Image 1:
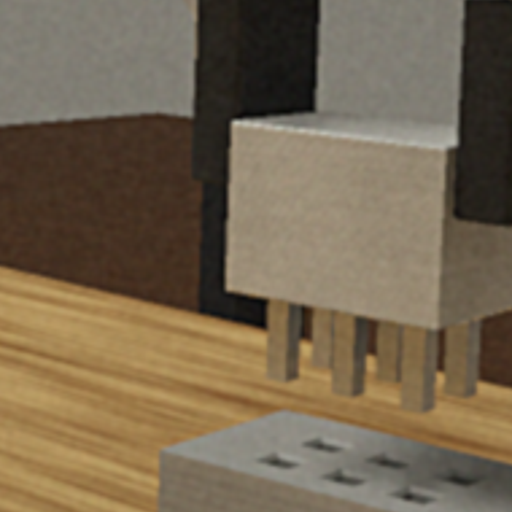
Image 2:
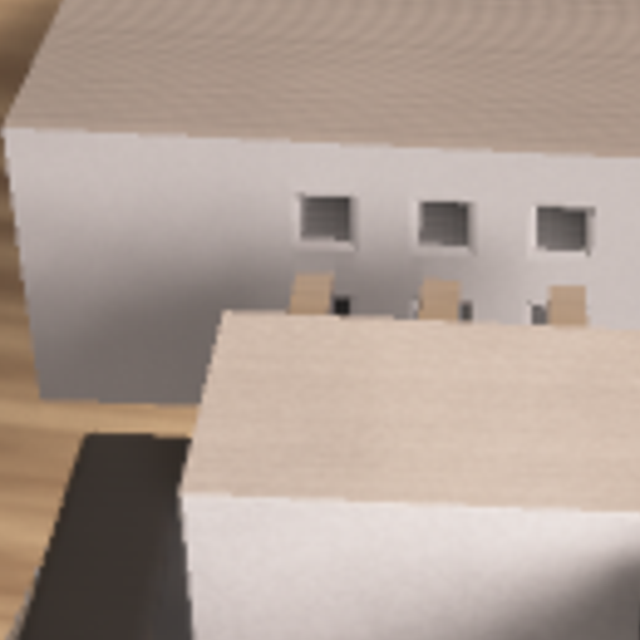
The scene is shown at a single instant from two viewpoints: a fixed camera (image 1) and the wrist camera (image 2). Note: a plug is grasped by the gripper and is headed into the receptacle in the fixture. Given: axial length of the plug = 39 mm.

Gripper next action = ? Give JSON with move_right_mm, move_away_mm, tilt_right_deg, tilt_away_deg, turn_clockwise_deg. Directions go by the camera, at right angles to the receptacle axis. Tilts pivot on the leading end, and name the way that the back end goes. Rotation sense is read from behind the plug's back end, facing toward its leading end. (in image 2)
{"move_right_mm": -0.4, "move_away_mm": 0.2, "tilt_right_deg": 0, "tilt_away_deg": 0, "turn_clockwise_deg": 0}
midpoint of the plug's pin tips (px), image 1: [370, 386]
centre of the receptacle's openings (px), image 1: [370, 469]
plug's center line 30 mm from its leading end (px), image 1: [379, 189]
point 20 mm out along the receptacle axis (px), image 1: [375, 339]
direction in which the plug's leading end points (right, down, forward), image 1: [-0.03, 0.99, 0.11]
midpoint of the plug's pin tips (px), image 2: [440, 346]
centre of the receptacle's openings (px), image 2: [441, 277]
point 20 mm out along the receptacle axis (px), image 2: [432, 392]
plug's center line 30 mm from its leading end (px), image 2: [423, 548]
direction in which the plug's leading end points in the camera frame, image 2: [0.00, -0.62, 0.79]
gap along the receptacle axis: 13 mm
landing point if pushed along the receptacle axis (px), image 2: [446, 275]
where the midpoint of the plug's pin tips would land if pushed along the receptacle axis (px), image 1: [366, 468]
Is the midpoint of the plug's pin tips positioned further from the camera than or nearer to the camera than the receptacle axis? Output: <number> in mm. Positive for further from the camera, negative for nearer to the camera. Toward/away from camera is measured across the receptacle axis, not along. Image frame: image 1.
0
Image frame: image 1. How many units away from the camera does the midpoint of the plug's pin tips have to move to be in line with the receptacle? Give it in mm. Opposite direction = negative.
0
